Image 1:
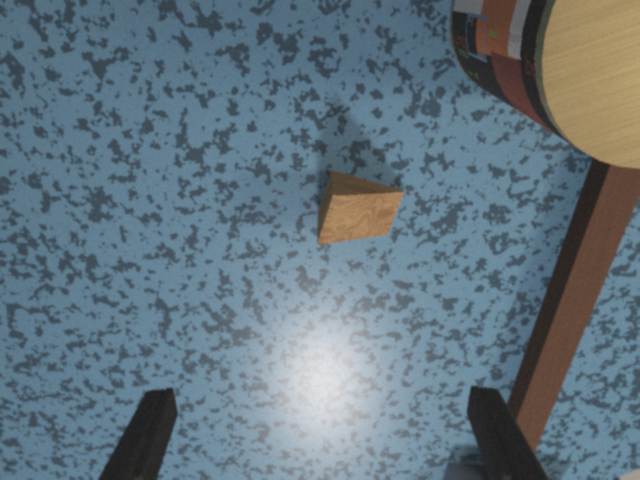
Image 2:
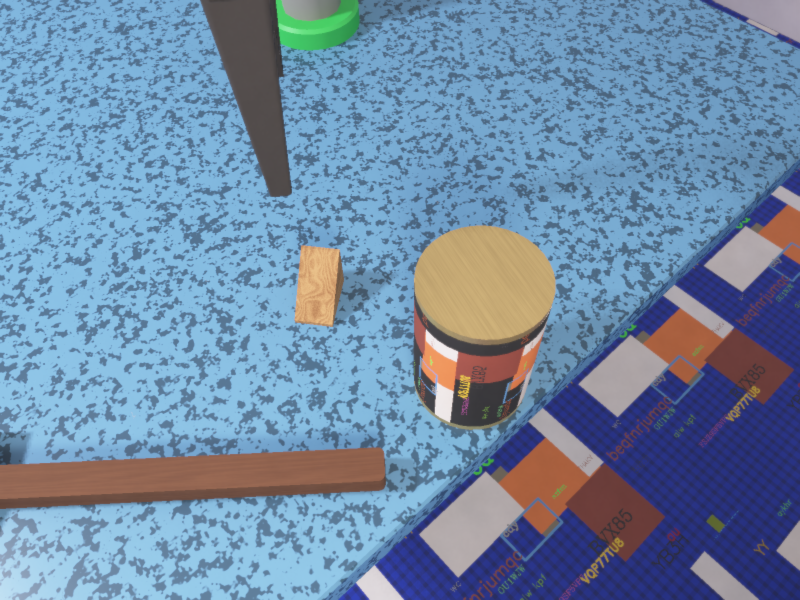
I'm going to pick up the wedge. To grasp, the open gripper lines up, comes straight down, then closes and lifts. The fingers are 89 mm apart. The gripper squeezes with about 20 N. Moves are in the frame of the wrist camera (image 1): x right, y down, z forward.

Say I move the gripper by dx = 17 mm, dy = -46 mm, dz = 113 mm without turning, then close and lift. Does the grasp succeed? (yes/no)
no

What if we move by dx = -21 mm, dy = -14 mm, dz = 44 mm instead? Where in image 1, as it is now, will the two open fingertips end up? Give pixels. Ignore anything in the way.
(154, 329) and (380, 328)

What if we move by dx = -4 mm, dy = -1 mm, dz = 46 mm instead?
(198, 360) and (422, 359)
